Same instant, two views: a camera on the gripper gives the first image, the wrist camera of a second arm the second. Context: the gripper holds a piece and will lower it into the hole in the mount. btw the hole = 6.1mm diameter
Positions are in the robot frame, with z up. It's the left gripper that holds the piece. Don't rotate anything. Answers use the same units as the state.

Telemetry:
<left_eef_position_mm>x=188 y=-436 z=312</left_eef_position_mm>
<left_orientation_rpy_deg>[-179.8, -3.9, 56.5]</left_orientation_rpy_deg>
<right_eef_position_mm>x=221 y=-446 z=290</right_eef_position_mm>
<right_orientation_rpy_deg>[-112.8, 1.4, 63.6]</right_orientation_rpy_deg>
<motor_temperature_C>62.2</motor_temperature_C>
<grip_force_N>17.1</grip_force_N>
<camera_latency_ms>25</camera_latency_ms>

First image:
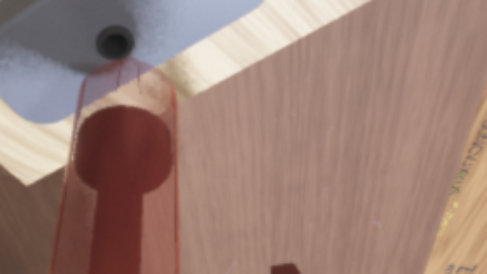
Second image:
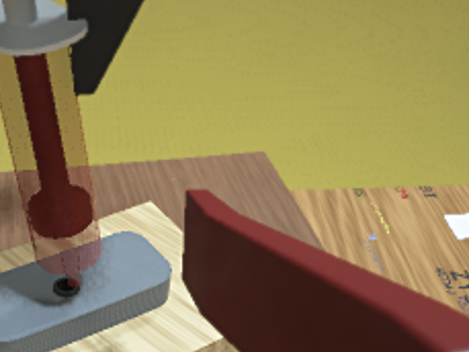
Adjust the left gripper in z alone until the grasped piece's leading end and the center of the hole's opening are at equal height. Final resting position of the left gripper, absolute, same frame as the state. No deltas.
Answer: x=188 y=-436 z=308
